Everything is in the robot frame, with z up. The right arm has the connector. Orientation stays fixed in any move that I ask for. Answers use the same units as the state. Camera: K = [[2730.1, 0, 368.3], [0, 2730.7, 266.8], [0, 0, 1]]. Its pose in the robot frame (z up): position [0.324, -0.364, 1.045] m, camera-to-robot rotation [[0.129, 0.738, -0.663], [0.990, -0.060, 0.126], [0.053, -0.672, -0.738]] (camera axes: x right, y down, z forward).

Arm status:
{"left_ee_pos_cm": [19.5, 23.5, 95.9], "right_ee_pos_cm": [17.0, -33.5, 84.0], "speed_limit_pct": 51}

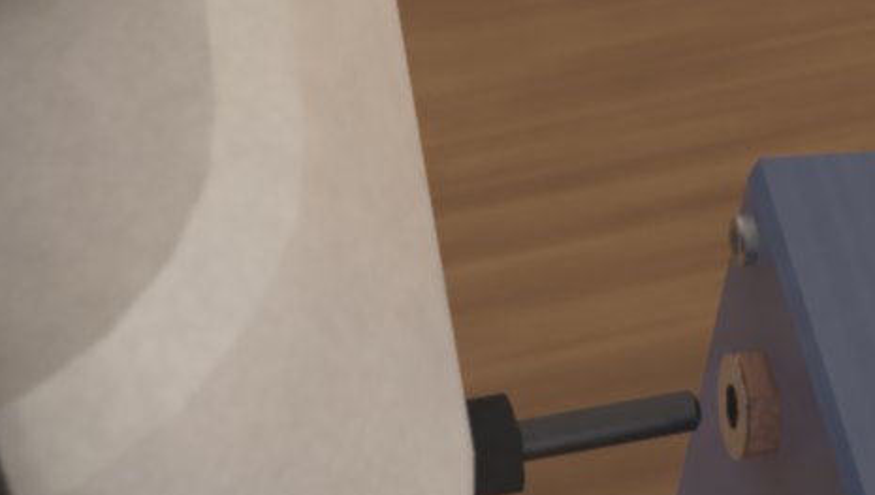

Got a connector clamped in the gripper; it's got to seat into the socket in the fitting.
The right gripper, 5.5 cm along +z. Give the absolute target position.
[17.0, -33.5, 89.5]
